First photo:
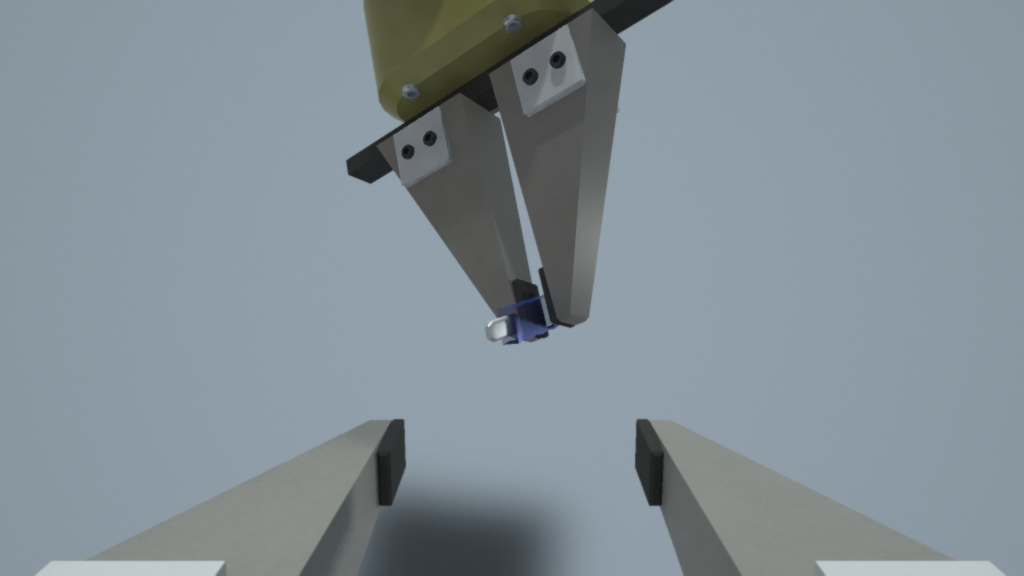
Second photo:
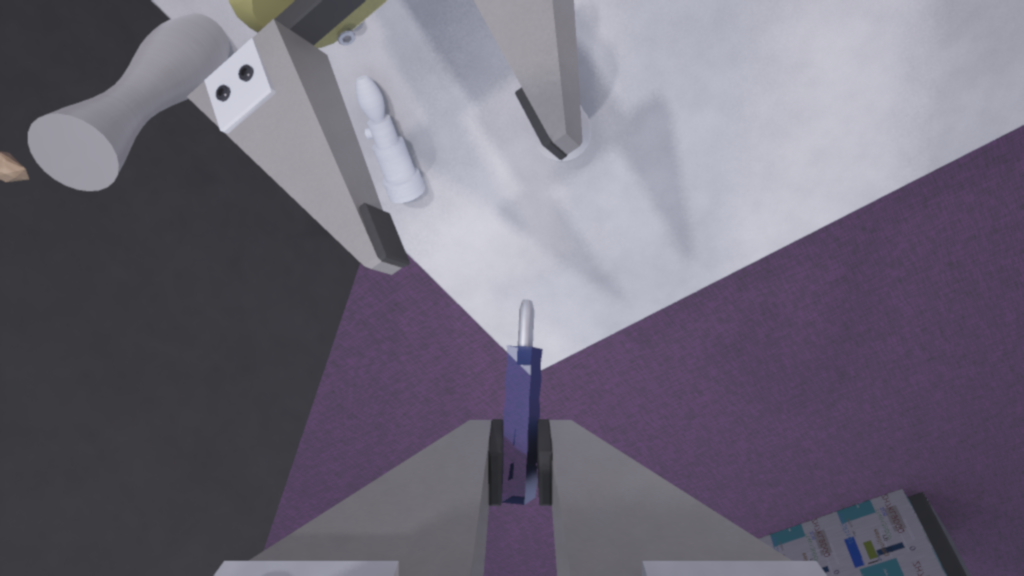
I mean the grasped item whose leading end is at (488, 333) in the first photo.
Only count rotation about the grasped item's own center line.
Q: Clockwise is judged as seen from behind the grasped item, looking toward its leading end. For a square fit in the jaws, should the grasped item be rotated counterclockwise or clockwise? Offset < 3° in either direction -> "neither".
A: Clockwise
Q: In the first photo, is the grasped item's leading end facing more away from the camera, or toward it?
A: Toward
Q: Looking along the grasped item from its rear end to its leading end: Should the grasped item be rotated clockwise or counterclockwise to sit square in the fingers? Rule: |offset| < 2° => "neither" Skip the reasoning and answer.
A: Clockwise
